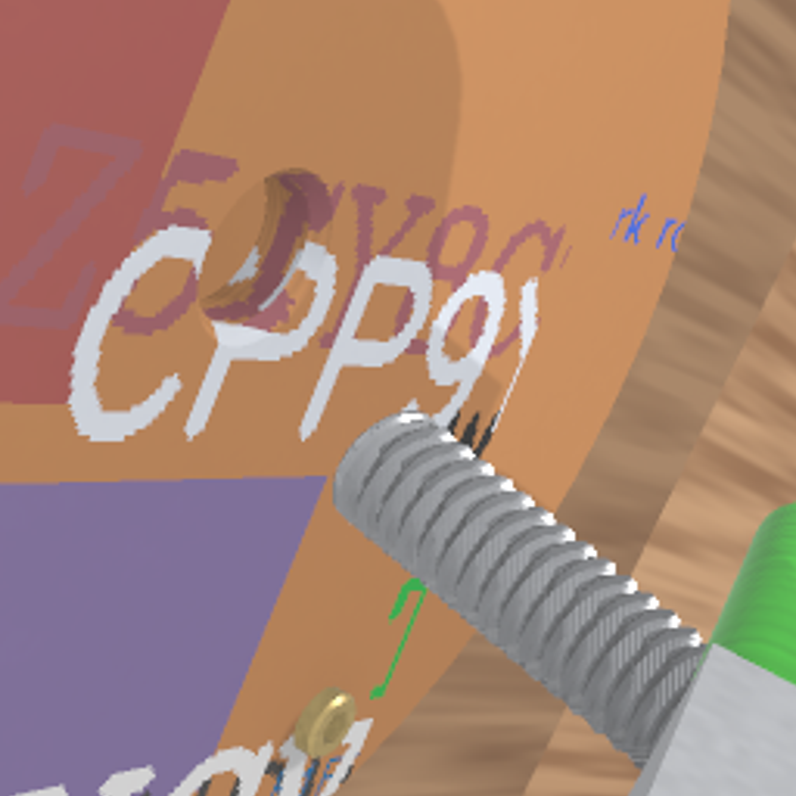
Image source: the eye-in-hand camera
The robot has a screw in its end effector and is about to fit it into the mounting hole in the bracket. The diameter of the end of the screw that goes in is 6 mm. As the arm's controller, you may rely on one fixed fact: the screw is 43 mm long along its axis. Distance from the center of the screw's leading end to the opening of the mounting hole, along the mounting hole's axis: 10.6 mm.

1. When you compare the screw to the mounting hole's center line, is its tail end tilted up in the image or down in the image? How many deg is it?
10 degrees down
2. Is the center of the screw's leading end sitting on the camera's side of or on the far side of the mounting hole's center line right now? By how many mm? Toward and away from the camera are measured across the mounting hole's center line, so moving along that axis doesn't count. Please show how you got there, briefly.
Tip at [382, 462], mounting hole at [267, 258]
Gap along the axis ≈ 10.6 mm
Pushed straight in, it lands at [193, 363]
Its miss has a component of 12.7 px towards the camera
Scale that way ≈ 12.59 px/mm
Offset = 12.7 / 12.59 = 1.0 mm
=> 1.0 mm to the camera's side
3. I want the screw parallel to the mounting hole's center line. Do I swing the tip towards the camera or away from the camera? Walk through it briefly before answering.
If it were straight, the screw would be seen about 62° from end-on
It's seen about 56° from end-on
Its tail end leans 62 - 56 = 6° towards the camera, so its tip points away from the camera
=> towards
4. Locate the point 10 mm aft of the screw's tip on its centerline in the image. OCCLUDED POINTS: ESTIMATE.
[536, 590]
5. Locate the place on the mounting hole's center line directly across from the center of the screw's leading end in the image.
[455, 354]
